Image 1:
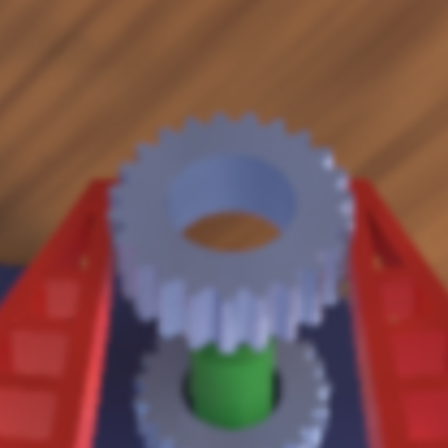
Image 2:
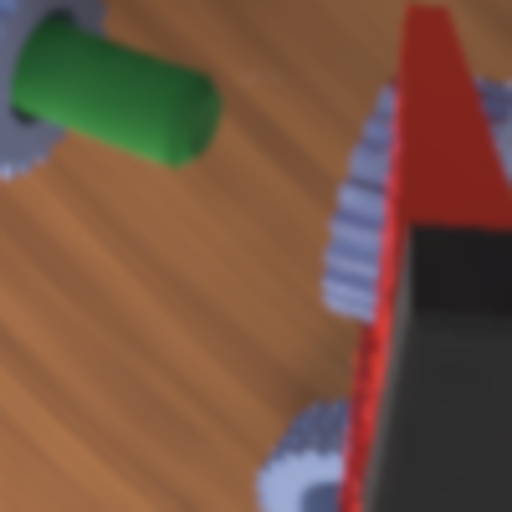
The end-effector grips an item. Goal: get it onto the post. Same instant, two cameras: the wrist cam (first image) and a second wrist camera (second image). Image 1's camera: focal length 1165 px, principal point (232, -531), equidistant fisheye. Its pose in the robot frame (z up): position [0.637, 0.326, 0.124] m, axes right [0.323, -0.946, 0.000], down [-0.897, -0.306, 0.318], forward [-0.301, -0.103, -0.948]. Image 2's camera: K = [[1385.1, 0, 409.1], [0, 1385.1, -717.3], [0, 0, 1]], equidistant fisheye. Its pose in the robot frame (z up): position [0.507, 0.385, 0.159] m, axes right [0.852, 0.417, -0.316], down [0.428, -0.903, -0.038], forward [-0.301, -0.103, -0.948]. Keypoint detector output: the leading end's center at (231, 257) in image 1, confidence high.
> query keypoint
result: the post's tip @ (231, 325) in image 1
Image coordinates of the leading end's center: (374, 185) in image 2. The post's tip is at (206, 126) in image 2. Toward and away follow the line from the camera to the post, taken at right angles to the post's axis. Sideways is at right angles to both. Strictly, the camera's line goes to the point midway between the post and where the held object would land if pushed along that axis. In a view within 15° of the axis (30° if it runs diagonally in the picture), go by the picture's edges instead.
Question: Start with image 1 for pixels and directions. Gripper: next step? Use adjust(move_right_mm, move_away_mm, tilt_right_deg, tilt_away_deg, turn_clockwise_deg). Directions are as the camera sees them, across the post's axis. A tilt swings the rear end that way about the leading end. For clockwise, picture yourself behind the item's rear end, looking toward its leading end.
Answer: adjust(0.0, 1.1, 0, 0, 0)
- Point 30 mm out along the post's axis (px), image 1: (231, 213)
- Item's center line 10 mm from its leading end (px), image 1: (231, 216)
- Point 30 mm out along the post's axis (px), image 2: (456, 202)
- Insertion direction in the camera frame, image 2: [-0.94, -0.11, 0.32]
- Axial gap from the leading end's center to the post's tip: 2.09 cm
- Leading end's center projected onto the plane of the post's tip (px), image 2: (202, 130)
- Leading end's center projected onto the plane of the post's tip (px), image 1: (231, 331)

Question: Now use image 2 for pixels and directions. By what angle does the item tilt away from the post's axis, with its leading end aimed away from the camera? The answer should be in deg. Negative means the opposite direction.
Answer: -0.1
